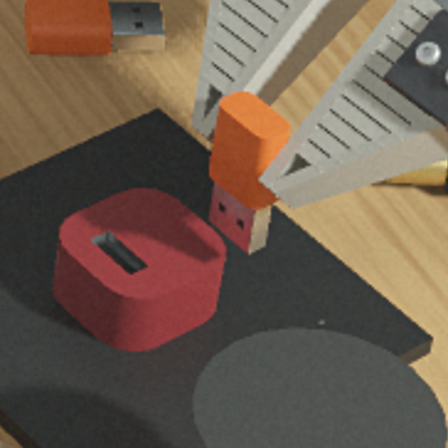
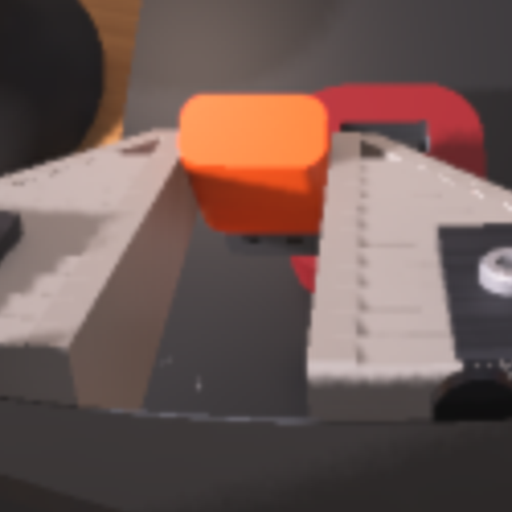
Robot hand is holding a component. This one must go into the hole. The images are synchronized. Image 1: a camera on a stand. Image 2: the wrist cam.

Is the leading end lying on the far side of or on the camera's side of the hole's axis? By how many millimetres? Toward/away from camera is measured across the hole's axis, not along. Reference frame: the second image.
Camera's side, 15.6 mm
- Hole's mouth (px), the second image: (384, 137)
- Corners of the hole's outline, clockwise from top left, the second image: (340, 122), (428, 120), (429, 151), (340, 153)
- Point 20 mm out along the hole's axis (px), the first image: (131, 175)
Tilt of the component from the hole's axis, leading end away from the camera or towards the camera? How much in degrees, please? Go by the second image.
Towards, 1°
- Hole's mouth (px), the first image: (119, 252)
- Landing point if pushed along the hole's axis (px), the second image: (283, 257)
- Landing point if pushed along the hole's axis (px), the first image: (231, 259)
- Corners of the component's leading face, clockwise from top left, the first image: (207, 221), (225, 212), (265, 246), (248, 255)
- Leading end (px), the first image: (236, 233)
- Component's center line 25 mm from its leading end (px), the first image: (251, 134)
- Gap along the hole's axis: 6.8 mm
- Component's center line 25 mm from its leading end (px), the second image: (257, 151)
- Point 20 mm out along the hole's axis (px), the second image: (383, 63)
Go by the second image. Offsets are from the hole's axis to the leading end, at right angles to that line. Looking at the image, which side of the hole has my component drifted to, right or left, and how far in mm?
Left, 15.7 mm
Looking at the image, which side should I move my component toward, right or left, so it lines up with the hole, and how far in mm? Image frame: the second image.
Right, 15.7 mm
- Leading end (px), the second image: (277, 239)
